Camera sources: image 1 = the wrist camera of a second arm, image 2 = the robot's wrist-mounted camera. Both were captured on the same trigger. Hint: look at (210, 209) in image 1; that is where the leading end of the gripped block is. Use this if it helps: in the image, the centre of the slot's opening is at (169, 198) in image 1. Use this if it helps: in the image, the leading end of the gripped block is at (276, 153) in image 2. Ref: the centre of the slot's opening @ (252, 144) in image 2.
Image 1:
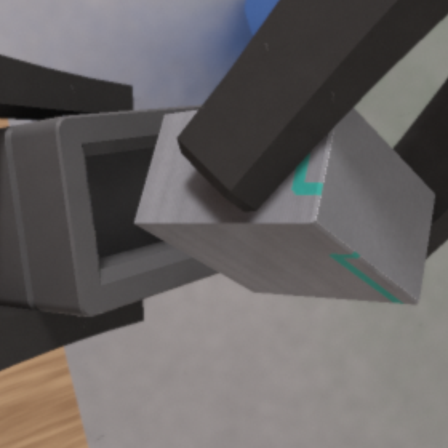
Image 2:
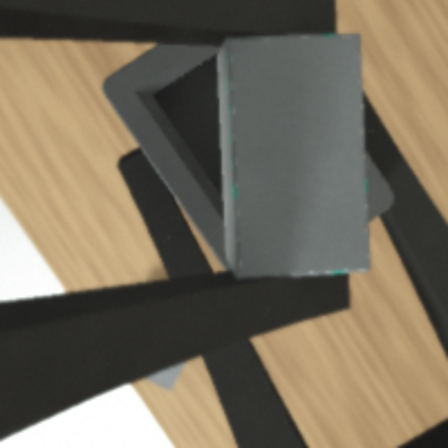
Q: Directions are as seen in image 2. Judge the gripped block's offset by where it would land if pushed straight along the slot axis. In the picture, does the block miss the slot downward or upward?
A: It misses downward in the picture.
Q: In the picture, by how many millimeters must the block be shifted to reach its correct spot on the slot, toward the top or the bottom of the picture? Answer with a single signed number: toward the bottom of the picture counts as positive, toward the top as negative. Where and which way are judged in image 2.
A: -1 mm
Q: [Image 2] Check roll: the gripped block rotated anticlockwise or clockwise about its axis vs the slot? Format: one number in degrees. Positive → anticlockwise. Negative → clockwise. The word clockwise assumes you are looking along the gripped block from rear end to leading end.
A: -31.6
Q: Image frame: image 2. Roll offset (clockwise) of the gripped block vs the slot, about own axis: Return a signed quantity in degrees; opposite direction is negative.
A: 31.6
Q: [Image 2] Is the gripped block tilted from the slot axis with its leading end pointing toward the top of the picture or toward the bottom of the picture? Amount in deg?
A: Down, 1.8 deg
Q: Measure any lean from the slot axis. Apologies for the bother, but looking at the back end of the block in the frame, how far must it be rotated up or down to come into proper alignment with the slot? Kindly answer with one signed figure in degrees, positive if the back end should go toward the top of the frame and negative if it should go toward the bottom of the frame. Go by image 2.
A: -1.8°
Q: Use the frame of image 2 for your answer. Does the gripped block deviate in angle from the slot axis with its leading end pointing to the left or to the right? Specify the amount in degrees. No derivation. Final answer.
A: Right, 0.3 deg
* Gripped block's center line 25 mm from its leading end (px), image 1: (359, 206)
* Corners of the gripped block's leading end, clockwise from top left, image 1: (163, 118), (270, 199), (250, 289), (134, 221)
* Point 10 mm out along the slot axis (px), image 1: (215, 196)
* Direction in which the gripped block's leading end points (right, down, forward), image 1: [-0.73, 0.02, 0.69]
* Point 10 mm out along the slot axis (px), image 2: (257, 145)
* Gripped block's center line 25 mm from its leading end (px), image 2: (296, 155)
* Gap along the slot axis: 11 mm
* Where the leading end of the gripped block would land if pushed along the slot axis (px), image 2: (269, 151)
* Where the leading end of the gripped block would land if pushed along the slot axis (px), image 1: (160, 211)
